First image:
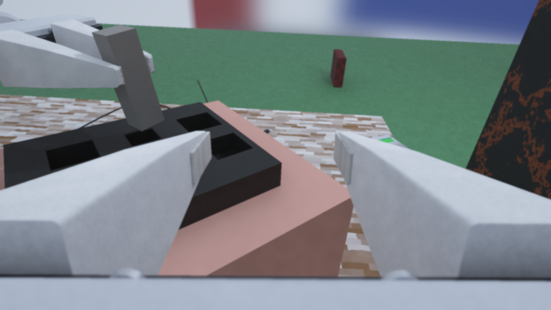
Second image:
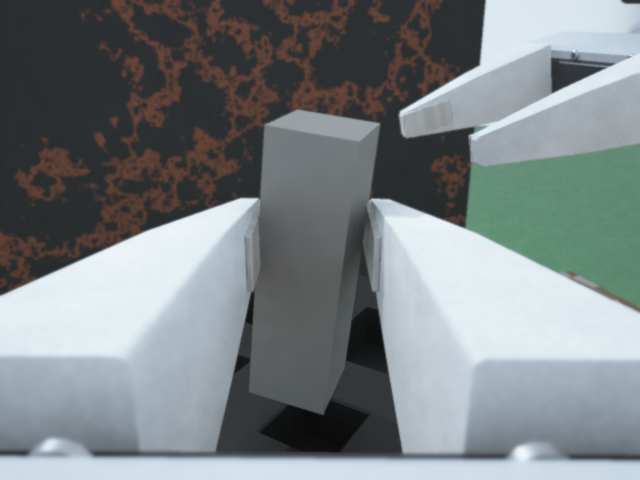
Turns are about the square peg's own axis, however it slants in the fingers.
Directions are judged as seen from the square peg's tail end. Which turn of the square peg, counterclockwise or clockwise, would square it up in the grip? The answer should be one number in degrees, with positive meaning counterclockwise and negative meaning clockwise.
+18
